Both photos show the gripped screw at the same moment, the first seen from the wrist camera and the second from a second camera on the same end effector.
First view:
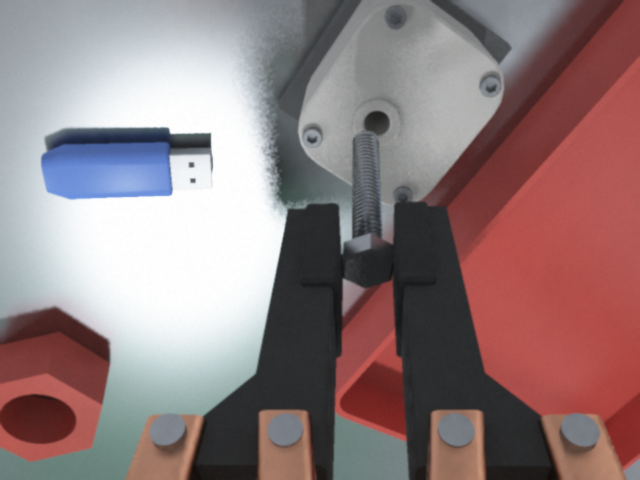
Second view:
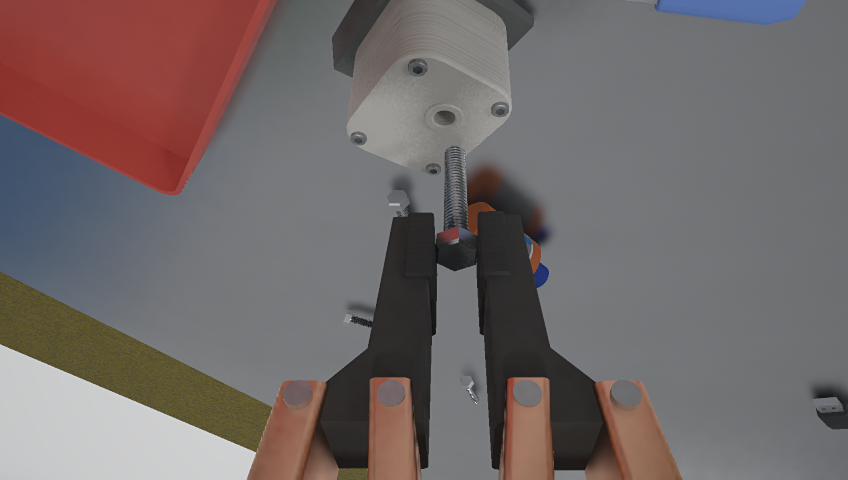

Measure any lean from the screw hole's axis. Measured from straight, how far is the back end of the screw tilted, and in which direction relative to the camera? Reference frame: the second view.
17°, toward the camera

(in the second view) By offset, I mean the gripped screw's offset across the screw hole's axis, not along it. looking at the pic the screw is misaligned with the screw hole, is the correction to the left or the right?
to the left
